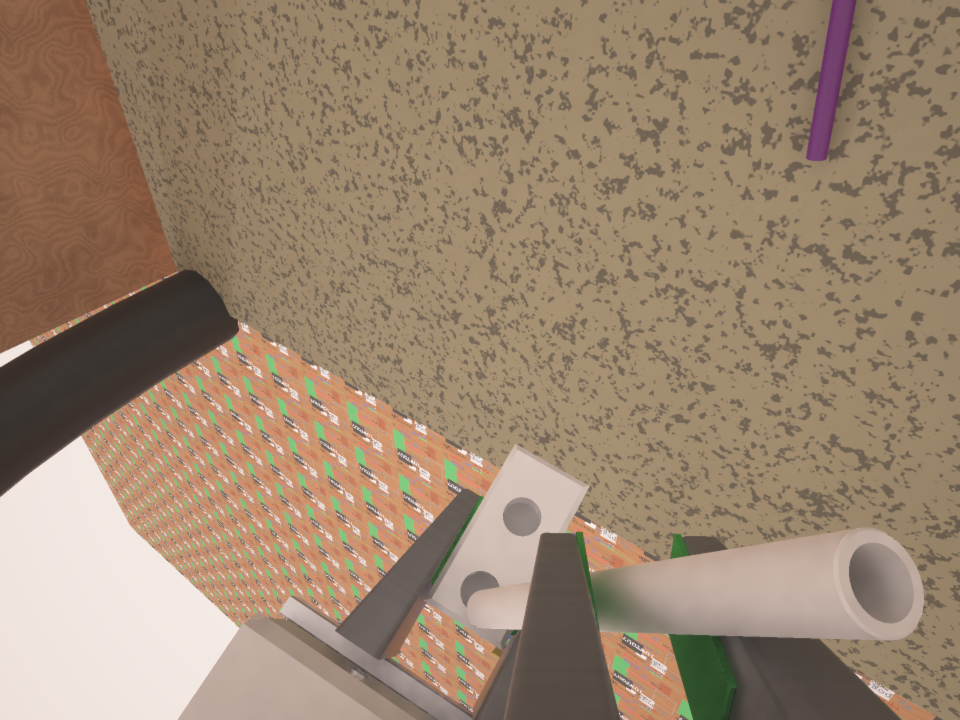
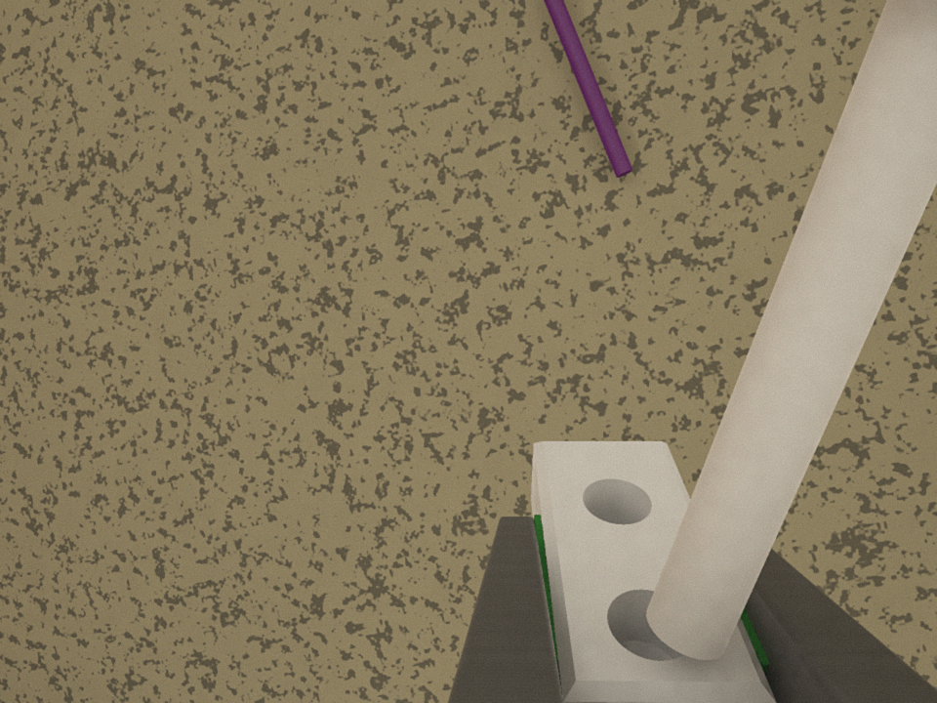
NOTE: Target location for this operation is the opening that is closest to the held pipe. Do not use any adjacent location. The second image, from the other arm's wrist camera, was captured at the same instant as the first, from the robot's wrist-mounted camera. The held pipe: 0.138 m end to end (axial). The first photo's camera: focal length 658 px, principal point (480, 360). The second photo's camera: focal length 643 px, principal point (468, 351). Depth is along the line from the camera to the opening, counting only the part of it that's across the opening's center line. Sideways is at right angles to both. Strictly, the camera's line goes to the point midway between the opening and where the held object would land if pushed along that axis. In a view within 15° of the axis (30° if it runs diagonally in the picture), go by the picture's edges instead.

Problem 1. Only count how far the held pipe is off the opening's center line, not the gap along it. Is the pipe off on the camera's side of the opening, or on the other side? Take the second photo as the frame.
the camera's side
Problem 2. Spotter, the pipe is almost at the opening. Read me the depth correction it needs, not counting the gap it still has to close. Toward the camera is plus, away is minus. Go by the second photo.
-2 mm
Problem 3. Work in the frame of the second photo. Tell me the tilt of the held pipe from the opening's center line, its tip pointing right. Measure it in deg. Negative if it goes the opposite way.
-9.1
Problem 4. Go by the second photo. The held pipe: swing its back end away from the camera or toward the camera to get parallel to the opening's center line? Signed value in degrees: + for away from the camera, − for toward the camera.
-13.8
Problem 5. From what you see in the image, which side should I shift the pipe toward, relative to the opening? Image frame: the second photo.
The left
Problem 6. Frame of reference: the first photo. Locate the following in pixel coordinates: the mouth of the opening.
(480, 591)
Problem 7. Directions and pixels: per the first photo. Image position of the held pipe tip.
(484, 609)
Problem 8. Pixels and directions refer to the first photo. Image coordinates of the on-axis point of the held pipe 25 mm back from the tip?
(511, 607)
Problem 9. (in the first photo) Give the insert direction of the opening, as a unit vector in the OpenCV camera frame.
[0.02, 0.36, 0.93]
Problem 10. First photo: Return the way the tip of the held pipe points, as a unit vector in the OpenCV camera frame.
[-0.27, 0.36, 0.90]
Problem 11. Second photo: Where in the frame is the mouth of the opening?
(650, 623)
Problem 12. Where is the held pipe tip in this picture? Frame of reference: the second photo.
(685, 628)
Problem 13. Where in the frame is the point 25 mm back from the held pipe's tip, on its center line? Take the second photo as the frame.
(756, 460)
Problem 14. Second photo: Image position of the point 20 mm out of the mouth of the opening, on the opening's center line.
(669, 510)
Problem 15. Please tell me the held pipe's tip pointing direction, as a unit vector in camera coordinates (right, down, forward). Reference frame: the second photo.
[-0.22, 0.92, 0.32]
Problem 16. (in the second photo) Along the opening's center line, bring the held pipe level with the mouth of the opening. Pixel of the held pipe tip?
(681, 645)
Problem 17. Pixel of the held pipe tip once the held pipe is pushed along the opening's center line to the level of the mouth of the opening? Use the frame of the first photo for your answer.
(484, 609)
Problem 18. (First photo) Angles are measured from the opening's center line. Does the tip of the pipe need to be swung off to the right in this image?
Yes.
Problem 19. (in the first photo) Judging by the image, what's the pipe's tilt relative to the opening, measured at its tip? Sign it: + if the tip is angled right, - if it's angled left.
-16.4°
